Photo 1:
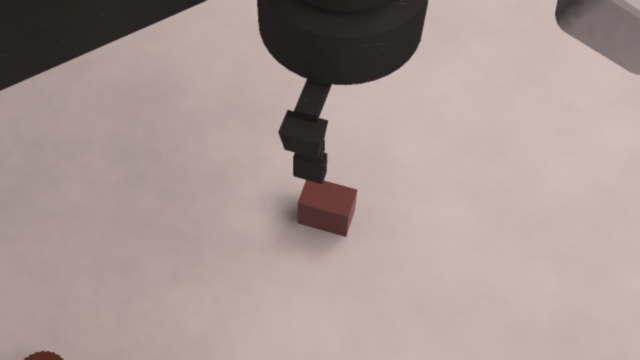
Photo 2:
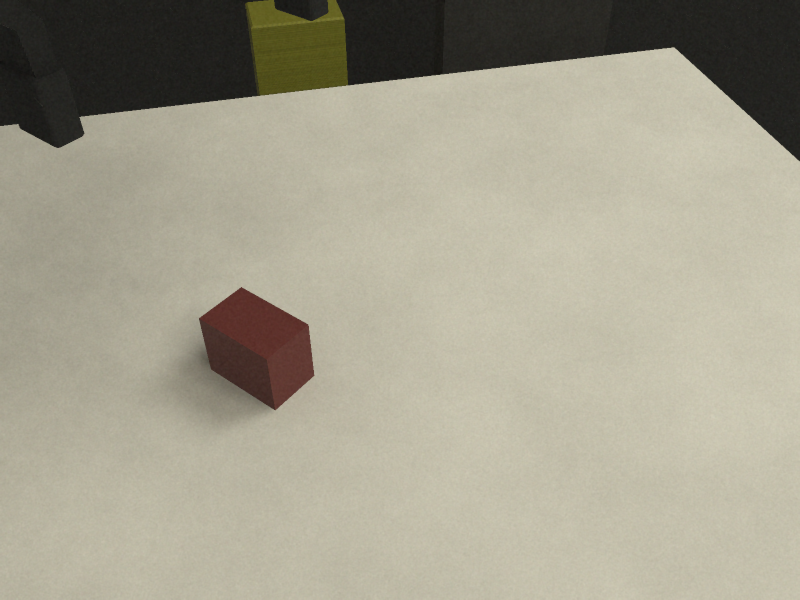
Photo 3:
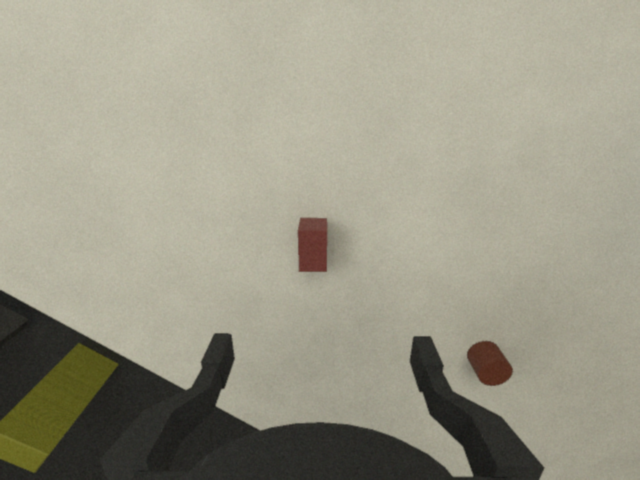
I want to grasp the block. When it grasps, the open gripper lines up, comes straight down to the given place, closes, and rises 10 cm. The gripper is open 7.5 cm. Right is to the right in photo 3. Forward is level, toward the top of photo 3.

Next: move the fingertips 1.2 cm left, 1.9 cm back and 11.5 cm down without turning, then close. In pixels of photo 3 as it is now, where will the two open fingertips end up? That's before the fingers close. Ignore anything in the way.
[259, 260] and [356, 261]

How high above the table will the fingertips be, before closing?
0.9 cm

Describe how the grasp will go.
It's held firmly, and lifts cleanly.
